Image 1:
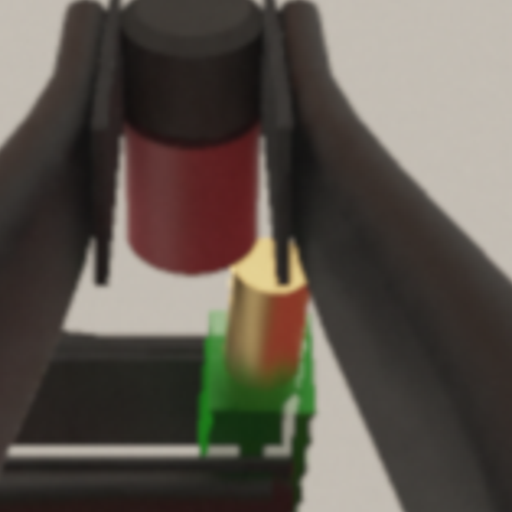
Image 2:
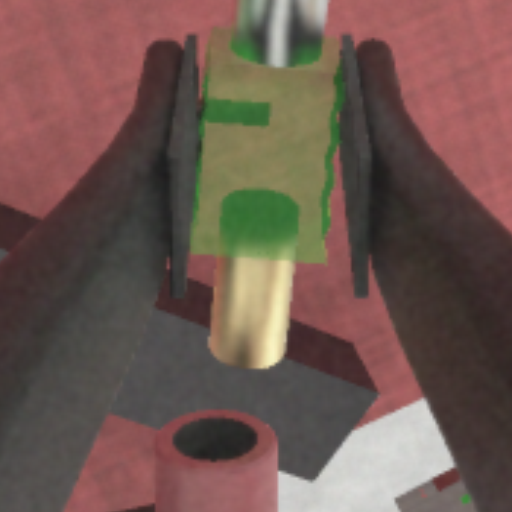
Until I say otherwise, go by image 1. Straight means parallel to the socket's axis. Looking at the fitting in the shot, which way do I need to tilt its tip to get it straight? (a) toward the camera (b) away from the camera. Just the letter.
b
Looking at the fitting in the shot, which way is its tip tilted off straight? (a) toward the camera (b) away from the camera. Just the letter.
a
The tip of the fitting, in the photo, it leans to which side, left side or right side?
right
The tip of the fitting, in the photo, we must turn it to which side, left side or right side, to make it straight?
left
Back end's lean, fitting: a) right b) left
b
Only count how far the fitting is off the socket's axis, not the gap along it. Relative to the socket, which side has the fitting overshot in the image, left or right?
Right
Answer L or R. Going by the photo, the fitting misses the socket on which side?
R
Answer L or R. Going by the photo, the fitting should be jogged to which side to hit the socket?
L
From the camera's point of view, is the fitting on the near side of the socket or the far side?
The far side.
